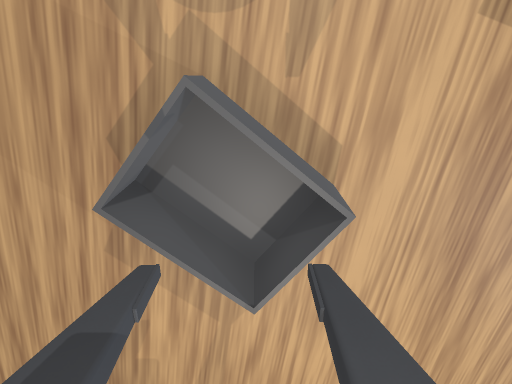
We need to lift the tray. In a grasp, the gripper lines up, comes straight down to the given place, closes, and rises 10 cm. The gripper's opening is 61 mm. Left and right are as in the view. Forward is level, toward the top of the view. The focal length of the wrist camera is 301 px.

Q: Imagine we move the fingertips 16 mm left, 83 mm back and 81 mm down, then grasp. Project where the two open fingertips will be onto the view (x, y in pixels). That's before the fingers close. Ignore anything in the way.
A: (183, 297) and (263, 296)

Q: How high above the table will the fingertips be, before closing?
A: 41 mm

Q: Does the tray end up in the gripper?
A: No
